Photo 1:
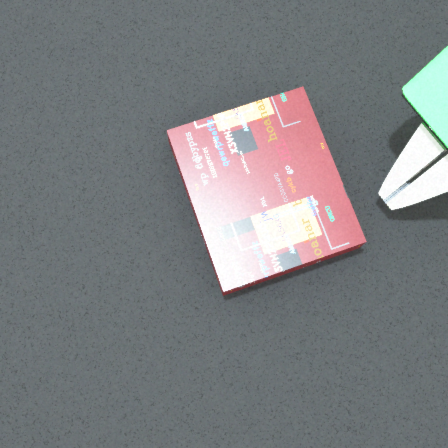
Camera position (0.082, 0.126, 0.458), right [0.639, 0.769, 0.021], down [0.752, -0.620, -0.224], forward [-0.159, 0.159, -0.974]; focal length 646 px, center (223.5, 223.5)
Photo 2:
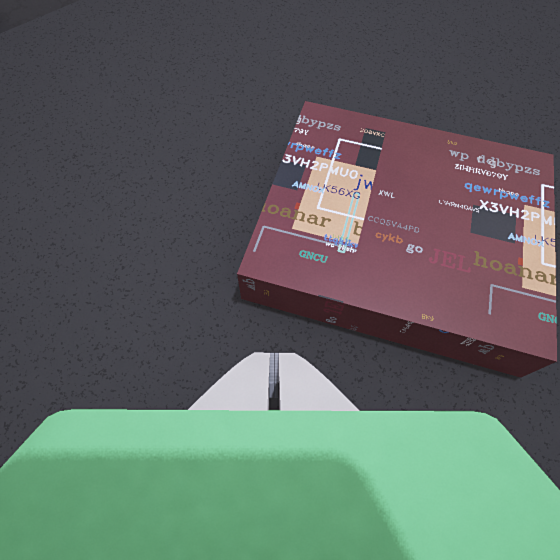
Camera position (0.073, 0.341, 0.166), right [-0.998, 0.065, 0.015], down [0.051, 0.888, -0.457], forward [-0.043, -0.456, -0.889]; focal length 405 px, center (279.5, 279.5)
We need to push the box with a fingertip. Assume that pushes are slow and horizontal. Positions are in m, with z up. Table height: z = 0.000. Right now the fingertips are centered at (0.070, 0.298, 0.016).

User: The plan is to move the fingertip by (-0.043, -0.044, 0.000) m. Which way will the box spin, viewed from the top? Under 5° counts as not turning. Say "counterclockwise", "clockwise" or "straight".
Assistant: straight
